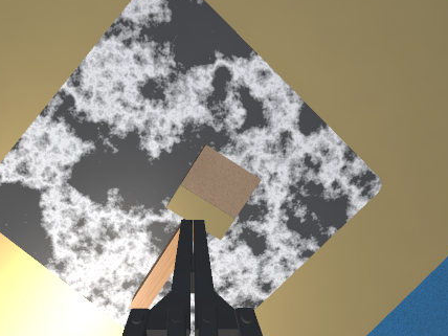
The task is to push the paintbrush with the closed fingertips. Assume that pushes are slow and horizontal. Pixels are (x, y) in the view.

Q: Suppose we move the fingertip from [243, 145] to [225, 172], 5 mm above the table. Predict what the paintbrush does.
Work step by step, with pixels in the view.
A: In the view, it goes mostly down.
The center of mass is at [195, 218].
The push's line passes through the center of mass.
Pushing down, through the center of mass, slides it with almost no turn.
Answer: It slides along with almost no turn.
